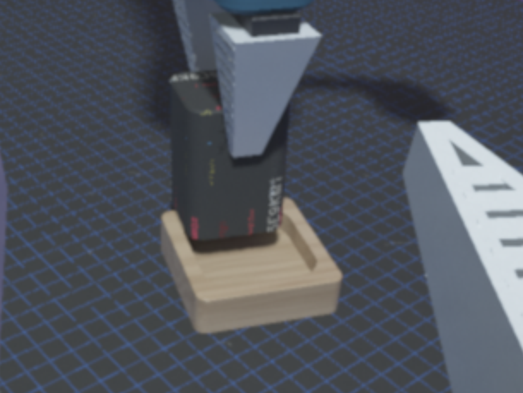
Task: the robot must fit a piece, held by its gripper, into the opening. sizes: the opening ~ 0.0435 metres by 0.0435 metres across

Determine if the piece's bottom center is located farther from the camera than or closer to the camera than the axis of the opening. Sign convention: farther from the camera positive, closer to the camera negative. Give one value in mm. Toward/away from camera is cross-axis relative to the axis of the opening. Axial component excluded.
17
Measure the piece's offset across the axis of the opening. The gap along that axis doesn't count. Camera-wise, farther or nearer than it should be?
Farther
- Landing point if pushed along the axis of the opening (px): (224, 215)
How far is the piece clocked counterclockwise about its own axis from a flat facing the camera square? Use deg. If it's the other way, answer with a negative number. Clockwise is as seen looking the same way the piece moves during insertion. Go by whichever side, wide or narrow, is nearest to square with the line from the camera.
17
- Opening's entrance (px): (248, 244)
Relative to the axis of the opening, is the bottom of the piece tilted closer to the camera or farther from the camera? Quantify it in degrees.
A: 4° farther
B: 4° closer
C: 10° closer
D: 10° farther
B
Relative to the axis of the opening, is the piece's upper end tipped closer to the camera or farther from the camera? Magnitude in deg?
Farther, 4°
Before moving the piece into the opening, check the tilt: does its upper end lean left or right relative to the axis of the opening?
Left
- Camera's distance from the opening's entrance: 32.7 cm
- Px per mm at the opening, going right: 2.7
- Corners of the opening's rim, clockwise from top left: (176, 218), (282, 205), (325, 272), (209, 289)
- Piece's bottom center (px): (224, 211)
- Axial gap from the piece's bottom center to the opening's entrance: 2 mm
